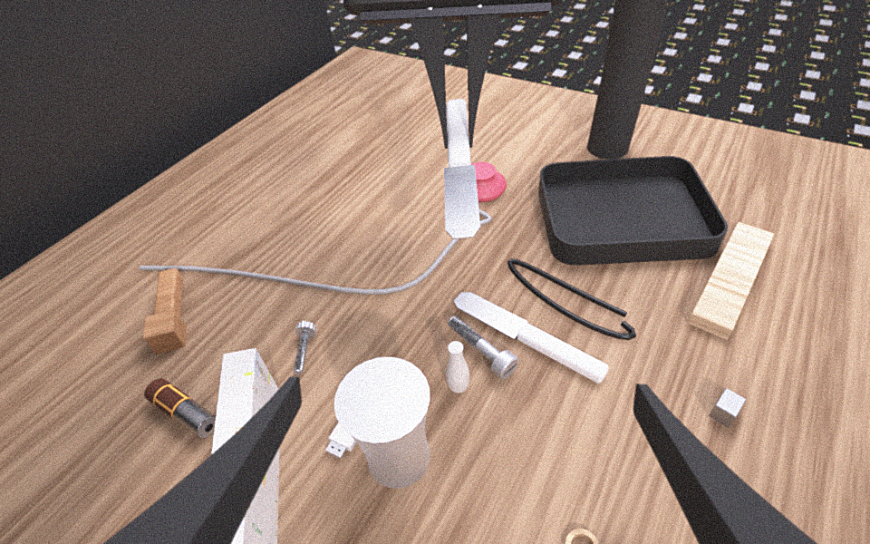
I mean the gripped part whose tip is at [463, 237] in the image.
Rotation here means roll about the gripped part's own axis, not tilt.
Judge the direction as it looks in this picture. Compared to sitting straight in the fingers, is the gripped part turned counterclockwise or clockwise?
counterclockwise
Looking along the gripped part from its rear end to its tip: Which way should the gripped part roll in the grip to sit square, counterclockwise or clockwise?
counterclockwise
